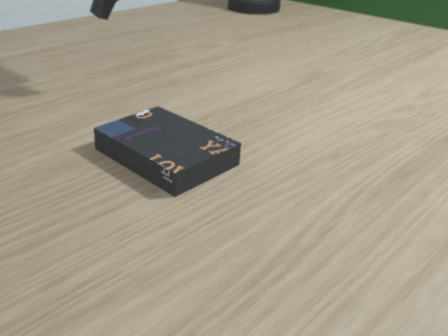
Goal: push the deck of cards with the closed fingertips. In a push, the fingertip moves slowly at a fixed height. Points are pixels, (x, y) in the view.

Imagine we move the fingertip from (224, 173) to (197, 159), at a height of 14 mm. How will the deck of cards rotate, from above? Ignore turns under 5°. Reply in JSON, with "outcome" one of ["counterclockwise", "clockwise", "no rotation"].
{"outcome": "no rotation"}
